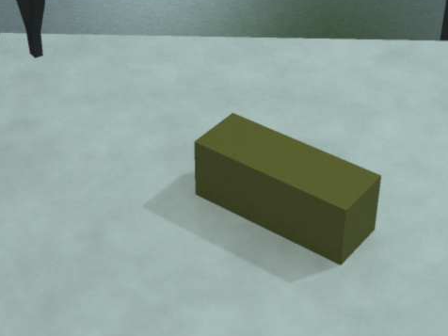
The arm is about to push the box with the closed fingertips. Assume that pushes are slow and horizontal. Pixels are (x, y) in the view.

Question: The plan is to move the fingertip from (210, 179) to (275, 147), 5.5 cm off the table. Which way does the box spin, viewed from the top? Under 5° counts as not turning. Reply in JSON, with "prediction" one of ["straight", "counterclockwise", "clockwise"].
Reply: {"prediction": "clockwise"}
